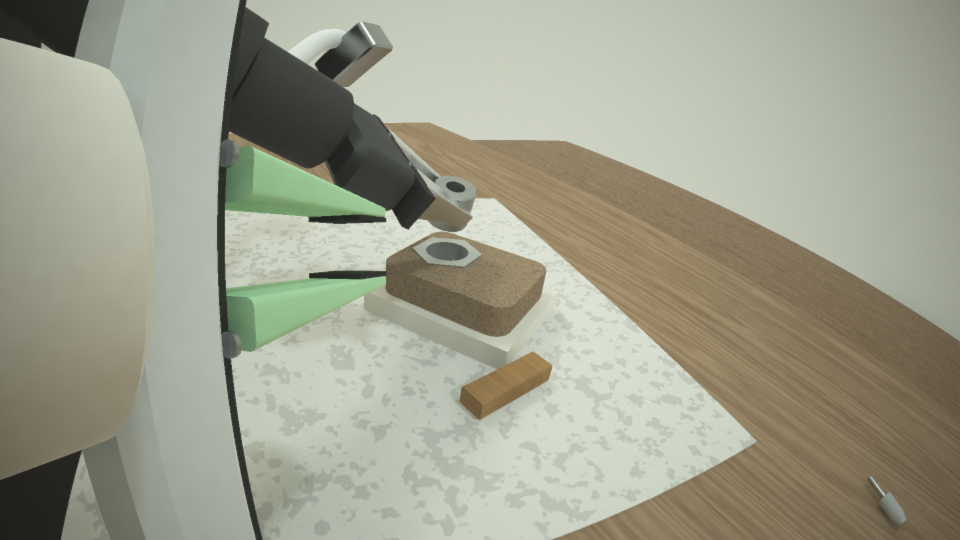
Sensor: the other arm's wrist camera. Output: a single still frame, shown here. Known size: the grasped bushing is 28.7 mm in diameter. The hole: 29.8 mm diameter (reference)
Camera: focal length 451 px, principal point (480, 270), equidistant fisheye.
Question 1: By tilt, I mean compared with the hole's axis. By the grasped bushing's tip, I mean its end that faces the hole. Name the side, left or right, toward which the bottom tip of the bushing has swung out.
left
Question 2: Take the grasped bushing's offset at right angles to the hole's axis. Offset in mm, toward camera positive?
-2.4 mm
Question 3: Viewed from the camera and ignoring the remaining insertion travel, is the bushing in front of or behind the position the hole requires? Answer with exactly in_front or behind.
behind
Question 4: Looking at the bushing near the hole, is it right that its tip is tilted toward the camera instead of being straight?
No
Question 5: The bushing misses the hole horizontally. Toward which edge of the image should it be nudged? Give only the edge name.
right
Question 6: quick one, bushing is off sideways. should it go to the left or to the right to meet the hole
to the right
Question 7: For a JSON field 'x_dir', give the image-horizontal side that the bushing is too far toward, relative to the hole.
left
